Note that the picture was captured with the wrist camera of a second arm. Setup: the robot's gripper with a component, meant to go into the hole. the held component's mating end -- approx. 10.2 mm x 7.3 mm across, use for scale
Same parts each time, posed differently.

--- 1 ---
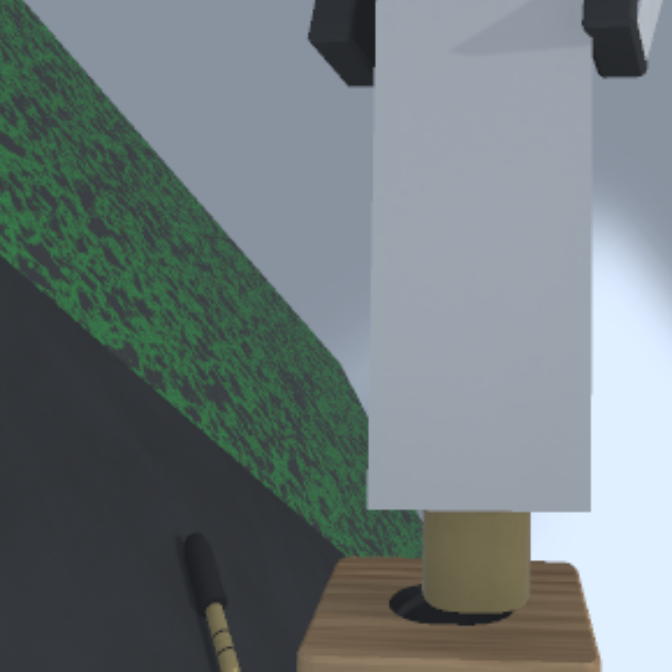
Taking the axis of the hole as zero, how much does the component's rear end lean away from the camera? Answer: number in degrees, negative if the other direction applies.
0

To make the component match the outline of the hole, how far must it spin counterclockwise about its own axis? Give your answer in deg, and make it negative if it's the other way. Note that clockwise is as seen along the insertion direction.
-2
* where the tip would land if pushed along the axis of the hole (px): (475, 607)

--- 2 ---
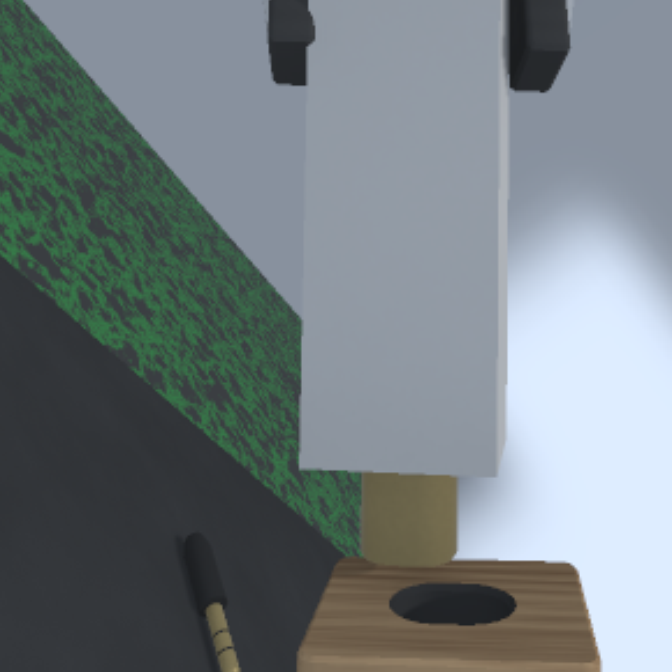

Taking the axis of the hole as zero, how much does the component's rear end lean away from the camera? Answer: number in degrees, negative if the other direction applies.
0

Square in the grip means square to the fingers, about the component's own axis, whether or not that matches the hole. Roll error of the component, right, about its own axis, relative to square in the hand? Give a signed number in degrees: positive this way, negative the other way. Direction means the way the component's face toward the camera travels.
-14

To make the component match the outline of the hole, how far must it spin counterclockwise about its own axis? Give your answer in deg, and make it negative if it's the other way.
5
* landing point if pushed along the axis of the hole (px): (408, 569)

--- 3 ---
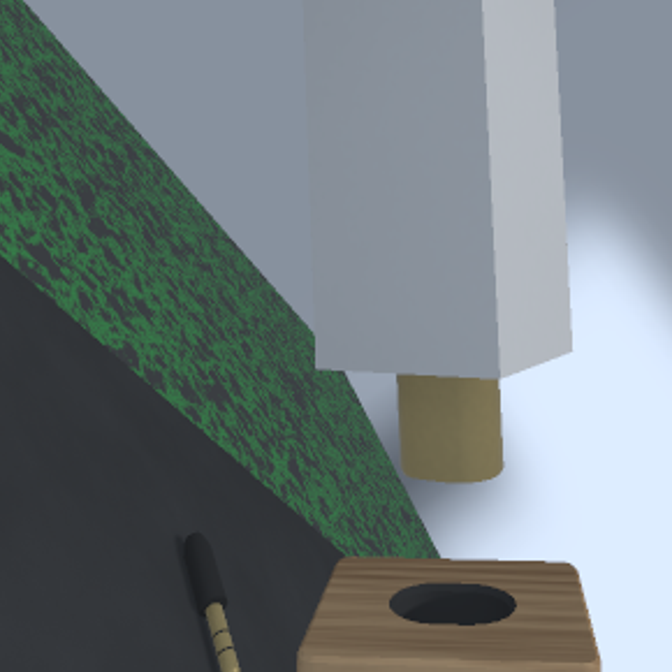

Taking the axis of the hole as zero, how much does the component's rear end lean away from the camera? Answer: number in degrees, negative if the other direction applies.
0

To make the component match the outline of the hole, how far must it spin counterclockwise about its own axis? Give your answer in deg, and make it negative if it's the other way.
28
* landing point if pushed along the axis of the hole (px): (450, 609)

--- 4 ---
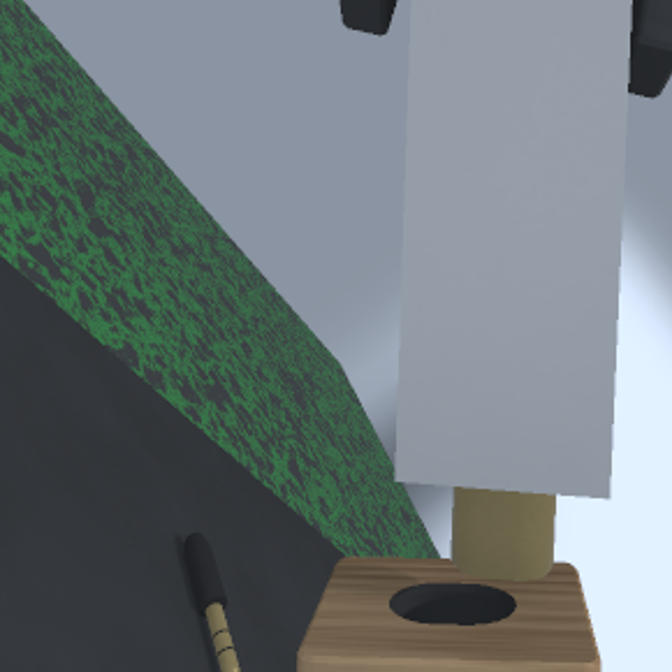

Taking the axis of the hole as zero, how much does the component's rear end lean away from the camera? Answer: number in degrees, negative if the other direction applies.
-6

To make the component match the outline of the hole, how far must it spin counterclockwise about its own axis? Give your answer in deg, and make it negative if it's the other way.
4
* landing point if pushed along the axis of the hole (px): (501, 590)

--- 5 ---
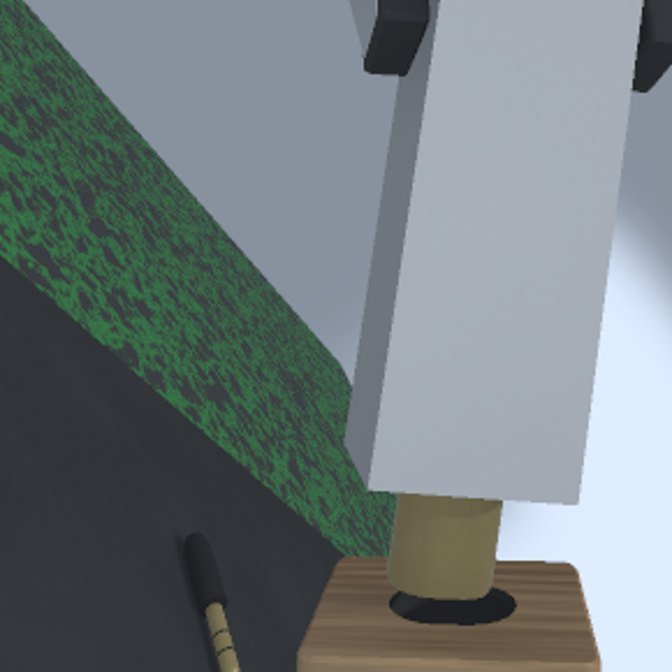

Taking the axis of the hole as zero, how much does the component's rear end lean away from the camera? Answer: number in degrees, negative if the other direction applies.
1

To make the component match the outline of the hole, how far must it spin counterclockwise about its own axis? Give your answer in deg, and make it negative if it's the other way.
-17
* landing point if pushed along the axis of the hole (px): (438, 604)

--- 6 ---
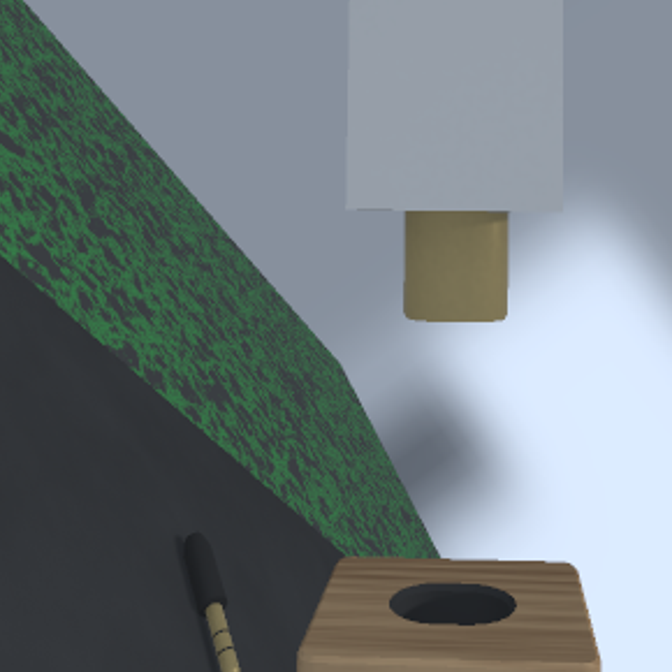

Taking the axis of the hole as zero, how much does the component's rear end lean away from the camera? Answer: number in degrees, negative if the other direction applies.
0

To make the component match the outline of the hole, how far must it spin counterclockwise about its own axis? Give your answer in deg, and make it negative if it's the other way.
0
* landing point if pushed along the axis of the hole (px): (452, 602)

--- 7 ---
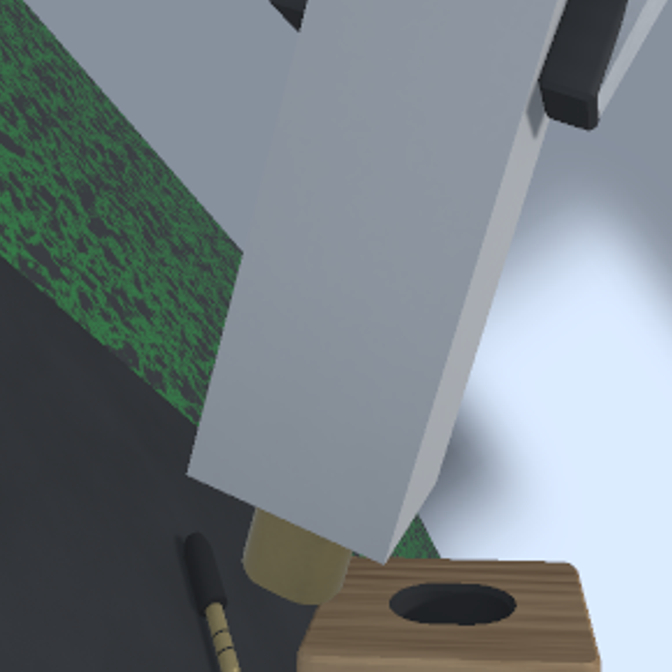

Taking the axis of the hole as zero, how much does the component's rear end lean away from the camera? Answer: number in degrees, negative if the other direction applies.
-15

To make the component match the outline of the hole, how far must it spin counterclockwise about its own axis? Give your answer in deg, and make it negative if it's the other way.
12
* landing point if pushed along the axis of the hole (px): (291, 596)

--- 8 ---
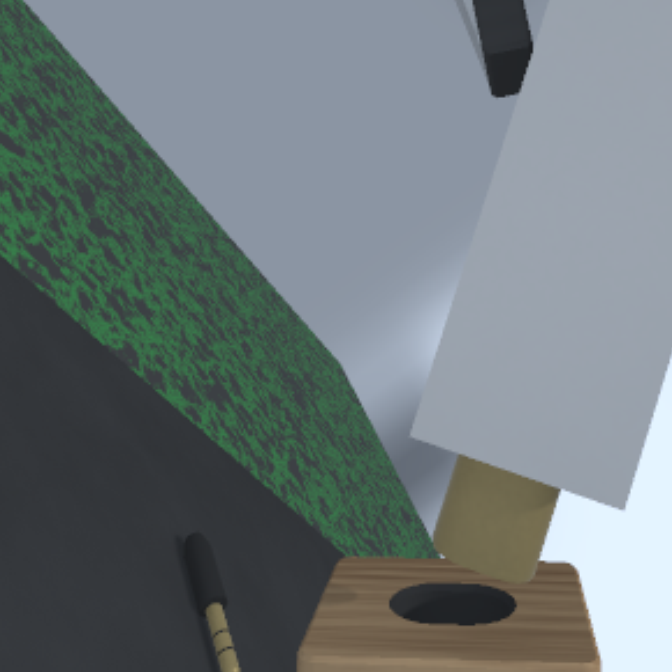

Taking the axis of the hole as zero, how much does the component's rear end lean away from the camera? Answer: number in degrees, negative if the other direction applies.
1

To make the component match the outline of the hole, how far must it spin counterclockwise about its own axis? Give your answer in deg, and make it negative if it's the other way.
2
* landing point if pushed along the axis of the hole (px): (481, 610)
